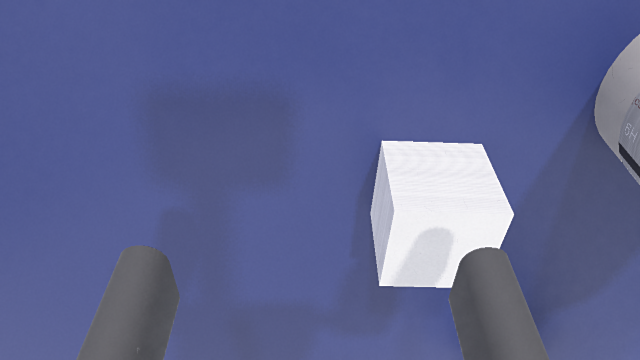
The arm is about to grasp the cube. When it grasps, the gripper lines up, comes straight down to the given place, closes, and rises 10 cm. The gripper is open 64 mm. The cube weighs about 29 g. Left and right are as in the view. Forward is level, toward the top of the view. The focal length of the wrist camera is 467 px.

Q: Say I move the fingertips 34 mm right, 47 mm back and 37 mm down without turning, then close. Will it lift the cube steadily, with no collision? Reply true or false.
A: false

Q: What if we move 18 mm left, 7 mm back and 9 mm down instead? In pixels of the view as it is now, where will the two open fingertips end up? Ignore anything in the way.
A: (119, 267) and (370, 268)
